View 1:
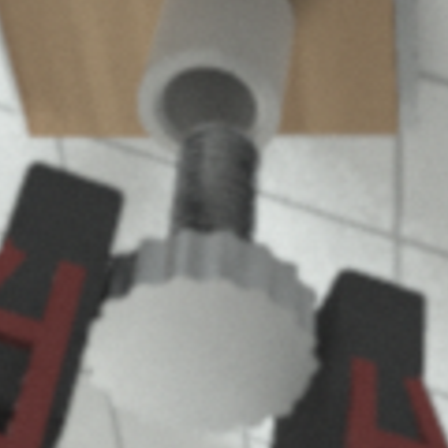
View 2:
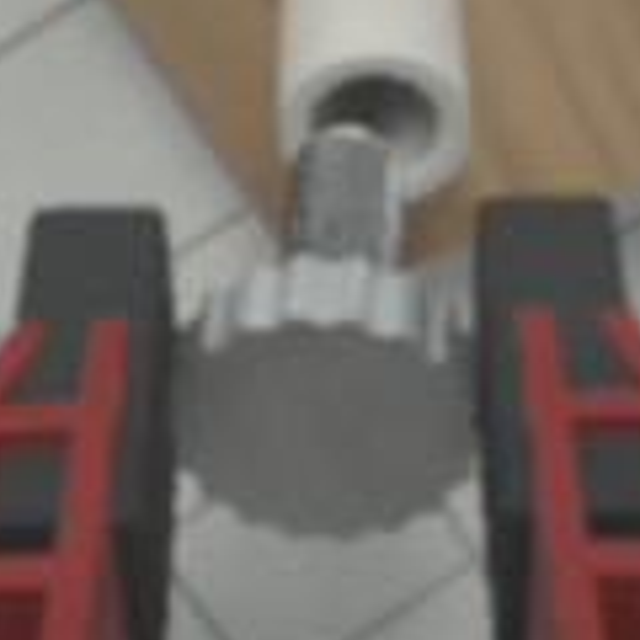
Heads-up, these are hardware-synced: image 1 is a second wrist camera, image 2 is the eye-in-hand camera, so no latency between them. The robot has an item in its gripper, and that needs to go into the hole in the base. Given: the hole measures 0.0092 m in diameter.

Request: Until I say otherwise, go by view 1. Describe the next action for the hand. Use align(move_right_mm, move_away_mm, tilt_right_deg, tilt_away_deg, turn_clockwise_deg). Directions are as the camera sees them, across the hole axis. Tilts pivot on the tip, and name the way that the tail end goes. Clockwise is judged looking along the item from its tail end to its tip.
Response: align(-1.8, -0.9, -4, -1, 0)
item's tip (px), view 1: (219, 154)
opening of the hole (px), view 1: (208, 110)
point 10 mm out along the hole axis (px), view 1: (193, 177)
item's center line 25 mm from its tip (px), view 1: (201, 354)
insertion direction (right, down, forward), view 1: [0.06, -0.71, 0.70]
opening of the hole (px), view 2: (374, 133)
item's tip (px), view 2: (348, 170)
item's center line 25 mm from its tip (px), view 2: (322, 426)
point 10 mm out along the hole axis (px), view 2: (378, 224)
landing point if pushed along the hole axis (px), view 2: (347, 127)
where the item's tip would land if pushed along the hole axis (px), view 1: (225, 122)
